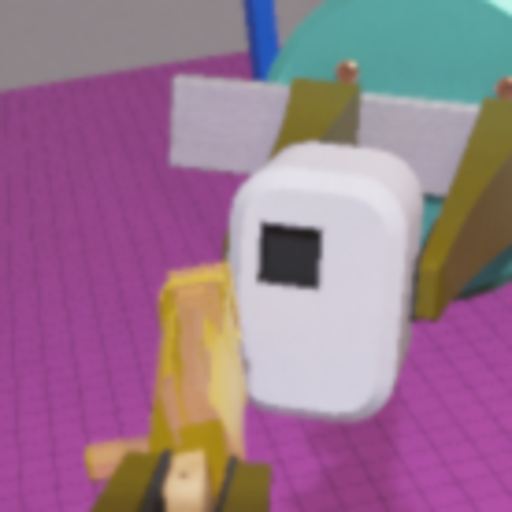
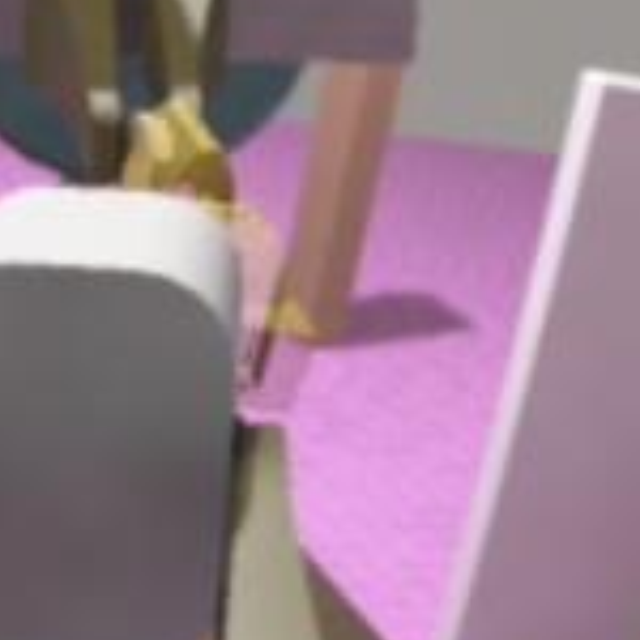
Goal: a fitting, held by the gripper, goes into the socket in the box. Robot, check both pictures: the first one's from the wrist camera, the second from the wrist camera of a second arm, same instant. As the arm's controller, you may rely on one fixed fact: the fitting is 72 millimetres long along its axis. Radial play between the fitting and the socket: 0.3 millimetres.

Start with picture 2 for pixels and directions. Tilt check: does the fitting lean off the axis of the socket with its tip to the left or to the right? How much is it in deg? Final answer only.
Right, 15 degrees
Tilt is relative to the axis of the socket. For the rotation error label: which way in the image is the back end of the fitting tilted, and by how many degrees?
Left, 15°
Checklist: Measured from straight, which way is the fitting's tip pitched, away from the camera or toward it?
The tip is pitched 3° toward the camera.
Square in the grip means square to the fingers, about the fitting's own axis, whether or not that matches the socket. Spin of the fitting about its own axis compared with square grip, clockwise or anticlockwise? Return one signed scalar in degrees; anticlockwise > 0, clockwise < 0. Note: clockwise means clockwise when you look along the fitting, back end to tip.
12
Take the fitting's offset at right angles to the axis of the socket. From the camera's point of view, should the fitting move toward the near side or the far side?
Toward the near side.
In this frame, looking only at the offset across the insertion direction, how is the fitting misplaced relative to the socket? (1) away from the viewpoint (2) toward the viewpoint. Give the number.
1
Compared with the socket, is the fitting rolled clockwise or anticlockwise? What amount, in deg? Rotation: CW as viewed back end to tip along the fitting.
Anticlockwise, 13 degrees
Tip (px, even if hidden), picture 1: (205, 294)
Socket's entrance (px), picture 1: (289, 256)
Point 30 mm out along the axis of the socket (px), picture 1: (230, 328)
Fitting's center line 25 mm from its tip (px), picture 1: (202, 366)
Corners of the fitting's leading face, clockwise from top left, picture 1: (171, 272), (228, 262), (238, 316), (182, 325)
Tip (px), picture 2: (262, 370)
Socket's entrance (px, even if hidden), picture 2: (139, 309)
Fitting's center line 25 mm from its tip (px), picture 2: (205, 270)
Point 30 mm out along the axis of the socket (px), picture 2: (169, 195)
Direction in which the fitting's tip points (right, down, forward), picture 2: [0.26, 0.28, -0.92]
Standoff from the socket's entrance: 2.0 mm
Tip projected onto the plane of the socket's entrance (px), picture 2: (262, 380)
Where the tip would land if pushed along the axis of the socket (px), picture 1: (209, 289)
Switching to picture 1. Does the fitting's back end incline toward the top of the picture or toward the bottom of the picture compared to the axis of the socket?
Down
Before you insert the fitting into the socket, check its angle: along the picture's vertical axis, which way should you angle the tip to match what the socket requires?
Down
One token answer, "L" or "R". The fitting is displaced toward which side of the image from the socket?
L
